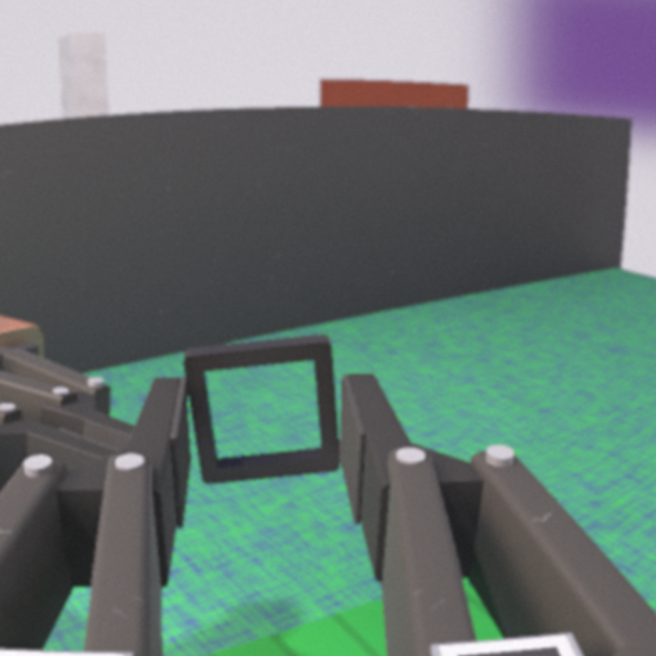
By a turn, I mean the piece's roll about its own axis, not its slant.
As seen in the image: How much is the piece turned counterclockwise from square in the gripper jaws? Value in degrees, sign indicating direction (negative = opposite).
5.2
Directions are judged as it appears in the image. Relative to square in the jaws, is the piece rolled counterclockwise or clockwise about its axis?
counterclockwise
